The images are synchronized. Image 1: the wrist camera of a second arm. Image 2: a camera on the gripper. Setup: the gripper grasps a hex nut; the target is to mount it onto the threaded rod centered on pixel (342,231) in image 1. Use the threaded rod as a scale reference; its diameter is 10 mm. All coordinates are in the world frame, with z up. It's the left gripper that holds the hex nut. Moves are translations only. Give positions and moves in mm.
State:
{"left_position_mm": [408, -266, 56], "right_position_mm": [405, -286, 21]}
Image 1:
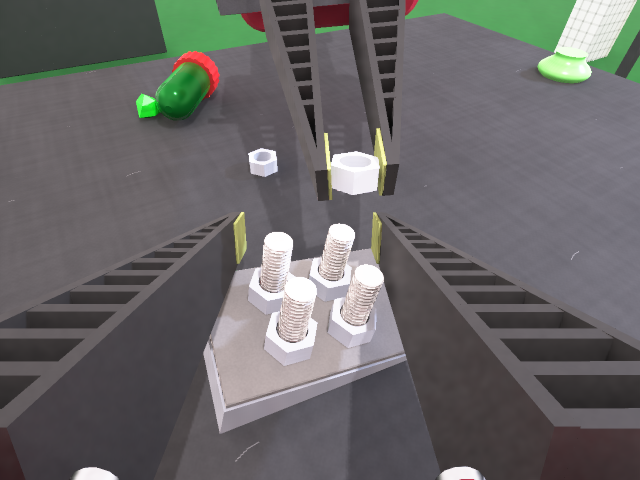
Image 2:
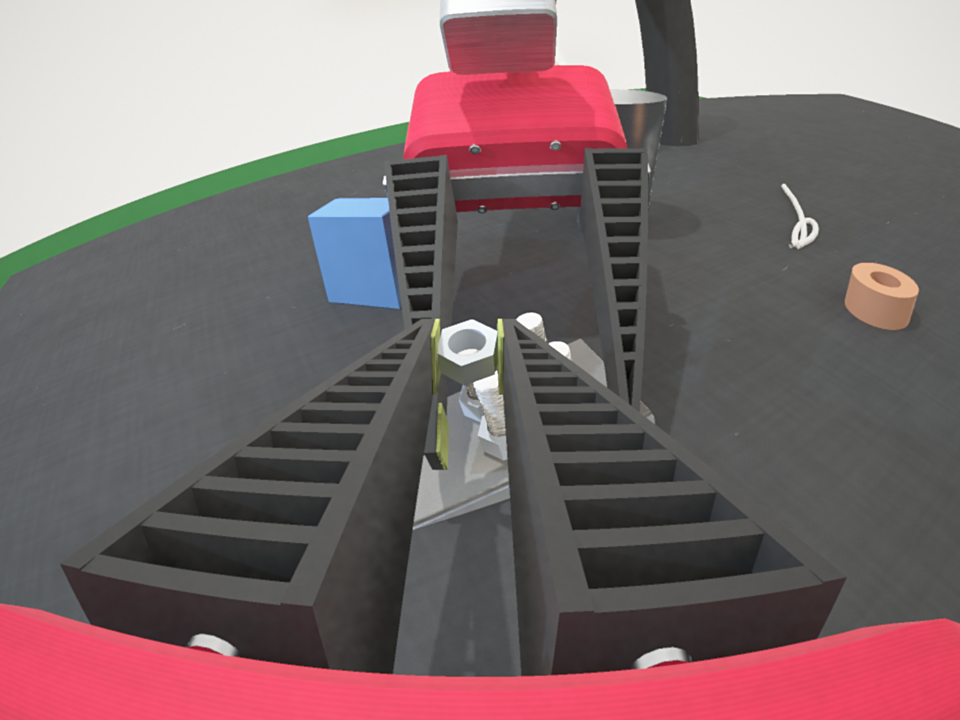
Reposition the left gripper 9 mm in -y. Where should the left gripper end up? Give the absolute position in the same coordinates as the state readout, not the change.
[408, -275, 56]
